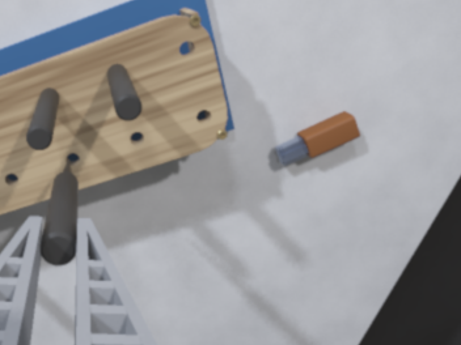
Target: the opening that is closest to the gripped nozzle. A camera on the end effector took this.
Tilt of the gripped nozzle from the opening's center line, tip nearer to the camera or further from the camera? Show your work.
If it were straight, the gripped nozzle would be seen about 20° from end-on
It's seen about 13° from end-on
Its back end leans 20 - 13 = 7° nearer to the camera, so its tip points further from the camera
Answer: further

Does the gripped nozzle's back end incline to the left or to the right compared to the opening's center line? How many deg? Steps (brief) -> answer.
Tip at (68, 160)
50 mm back along its center line: (65, 190)
If it were straight, that would be at (65, 206)
The difference has a component of 1.1 px to the left
At about 2.65 px/mm, that's 1.1 / 2.65 = 0.4 mm
Its back end leans asin(0.4 / 50) = 0° that way
Answer: 0°

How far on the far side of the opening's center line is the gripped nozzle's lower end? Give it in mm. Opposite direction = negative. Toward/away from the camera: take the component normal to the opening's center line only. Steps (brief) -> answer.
Tip at (68, 160), opening at (73, 159)
Gap along the axis ≈ 24.3 mm
Pushed straight in, it lands at (69, 144)
Its miss has a component of 15.0 px nearer to the camera
Scale that way ≈ 1.82 px/mm
Offset = 15.0 / 1.82 = 8.2 mm
Answer: -8.2
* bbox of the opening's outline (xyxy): [66, 153, 80, 166]
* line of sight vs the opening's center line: 20°
